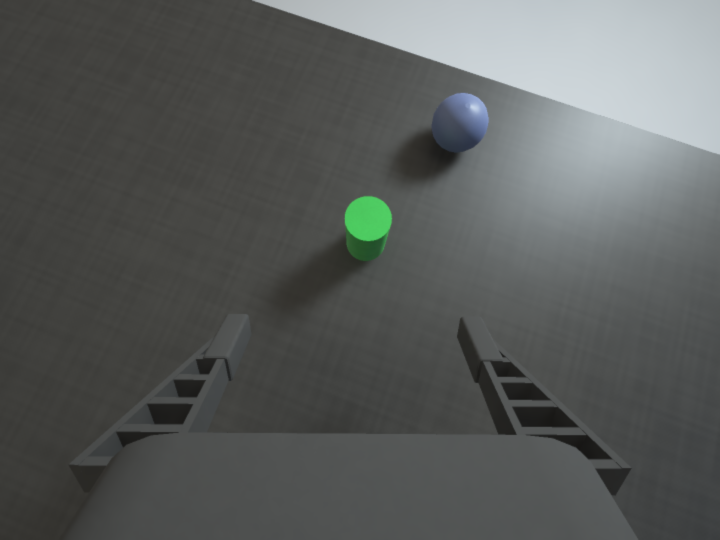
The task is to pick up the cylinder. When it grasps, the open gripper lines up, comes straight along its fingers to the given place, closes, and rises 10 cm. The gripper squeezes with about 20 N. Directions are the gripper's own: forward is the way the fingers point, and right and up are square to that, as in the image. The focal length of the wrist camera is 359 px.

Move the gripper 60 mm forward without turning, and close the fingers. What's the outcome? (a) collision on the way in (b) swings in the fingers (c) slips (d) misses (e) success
d

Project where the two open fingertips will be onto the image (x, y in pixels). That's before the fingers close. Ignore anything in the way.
[276, 265] and [433, 267]

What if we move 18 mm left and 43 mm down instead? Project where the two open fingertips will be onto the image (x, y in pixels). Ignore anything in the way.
[226, 392] and [411, 394]

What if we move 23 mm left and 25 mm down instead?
[208, 365] and [403, 367]

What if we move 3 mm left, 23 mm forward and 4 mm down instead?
[257, 303] and [440, 305]
